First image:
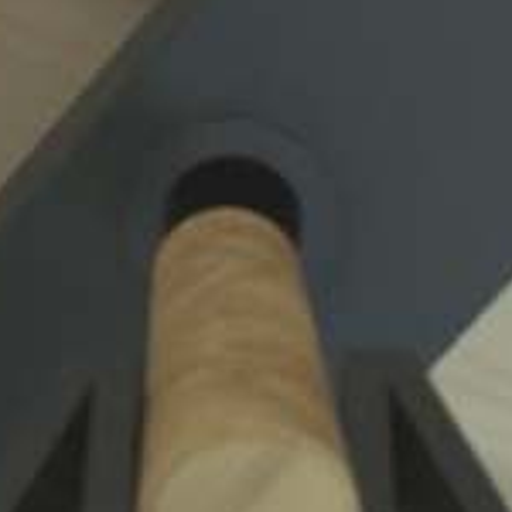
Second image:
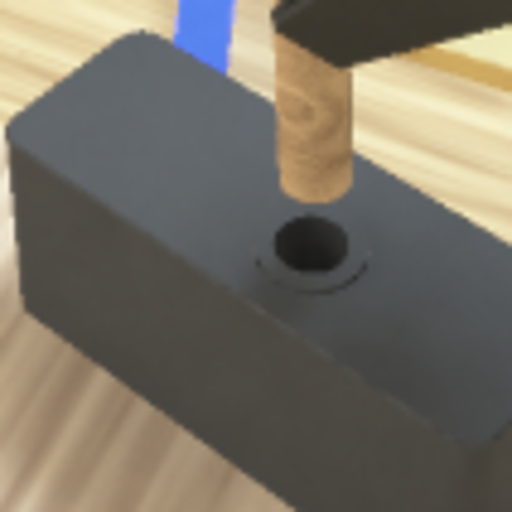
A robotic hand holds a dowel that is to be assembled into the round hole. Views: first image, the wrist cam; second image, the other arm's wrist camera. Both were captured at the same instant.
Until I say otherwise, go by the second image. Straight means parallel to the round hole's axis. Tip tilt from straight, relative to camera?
2° toward the camera.
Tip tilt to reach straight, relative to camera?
2° away from the camera.
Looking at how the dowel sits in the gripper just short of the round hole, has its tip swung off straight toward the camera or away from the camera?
Its tip has swung 2° toward the camera.
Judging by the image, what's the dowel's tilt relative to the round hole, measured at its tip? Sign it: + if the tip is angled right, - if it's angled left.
3°
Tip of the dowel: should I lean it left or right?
Left.
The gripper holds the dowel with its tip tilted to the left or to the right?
The tip is tilted to the right.
